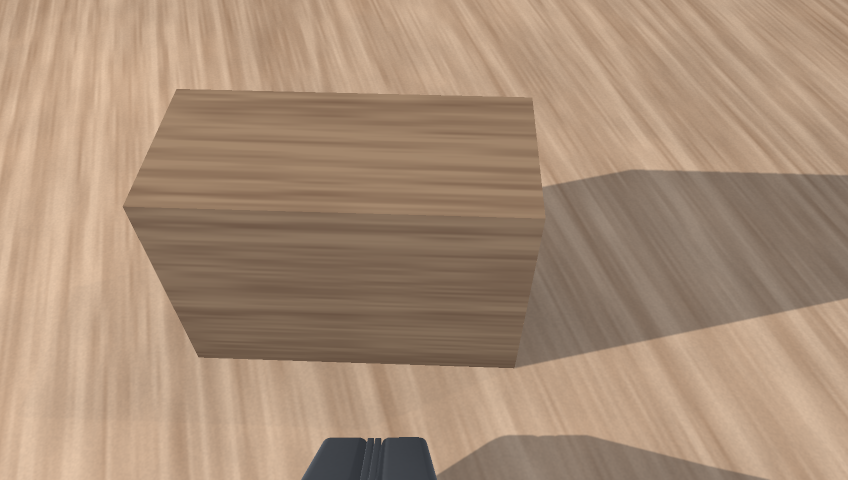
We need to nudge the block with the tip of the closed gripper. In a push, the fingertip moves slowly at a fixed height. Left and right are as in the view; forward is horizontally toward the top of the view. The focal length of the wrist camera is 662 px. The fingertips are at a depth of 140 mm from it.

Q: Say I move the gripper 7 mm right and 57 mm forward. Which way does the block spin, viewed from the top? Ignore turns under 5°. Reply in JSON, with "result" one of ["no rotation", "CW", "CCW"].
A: {"result": "CCW"}
